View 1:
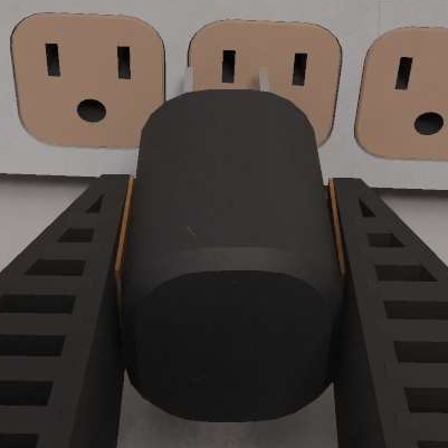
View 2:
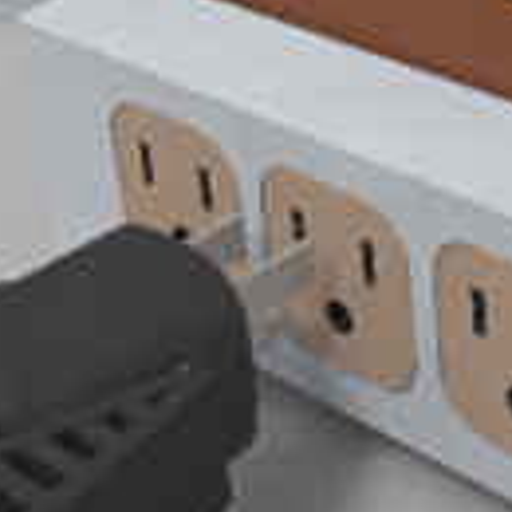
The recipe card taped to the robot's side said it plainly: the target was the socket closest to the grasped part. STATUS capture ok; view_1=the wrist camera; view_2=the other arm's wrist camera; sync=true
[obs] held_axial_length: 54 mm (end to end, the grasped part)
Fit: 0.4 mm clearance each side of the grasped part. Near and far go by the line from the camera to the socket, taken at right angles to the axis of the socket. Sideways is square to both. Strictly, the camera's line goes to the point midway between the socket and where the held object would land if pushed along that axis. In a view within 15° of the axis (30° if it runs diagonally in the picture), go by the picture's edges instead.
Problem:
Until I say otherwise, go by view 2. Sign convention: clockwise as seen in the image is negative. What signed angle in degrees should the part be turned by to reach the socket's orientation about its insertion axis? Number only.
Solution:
-2
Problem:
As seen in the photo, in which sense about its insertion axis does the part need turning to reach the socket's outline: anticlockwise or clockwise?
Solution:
clockwise
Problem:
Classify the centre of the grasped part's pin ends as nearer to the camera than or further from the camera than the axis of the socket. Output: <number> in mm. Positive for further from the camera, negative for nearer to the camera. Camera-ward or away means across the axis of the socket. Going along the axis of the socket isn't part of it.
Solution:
5
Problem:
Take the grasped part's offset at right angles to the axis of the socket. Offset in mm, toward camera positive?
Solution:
-5 mm
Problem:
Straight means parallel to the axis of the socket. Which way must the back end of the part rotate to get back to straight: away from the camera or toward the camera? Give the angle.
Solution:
Away from the camera, 3°
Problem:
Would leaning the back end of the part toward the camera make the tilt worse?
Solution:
Yes
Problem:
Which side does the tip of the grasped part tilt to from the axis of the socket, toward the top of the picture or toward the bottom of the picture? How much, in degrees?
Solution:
0 degrees
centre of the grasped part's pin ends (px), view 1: [225, 105]
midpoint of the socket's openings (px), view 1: [262, 91]
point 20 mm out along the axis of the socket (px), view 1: [264, 162]
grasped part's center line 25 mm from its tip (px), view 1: [228, 197]
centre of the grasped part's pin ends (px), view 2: [280, 279]
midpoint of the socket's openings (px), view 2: [336, 280]
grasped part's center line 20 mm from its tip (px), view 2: [172, 344]
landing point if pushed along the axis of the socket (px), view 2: [301, 267]
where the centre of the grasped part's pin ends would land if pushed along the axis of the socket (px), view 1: [225, 92]
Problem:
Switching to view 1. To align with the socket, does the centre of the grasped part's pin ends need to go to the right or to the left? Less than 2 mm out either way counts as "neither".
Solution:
right
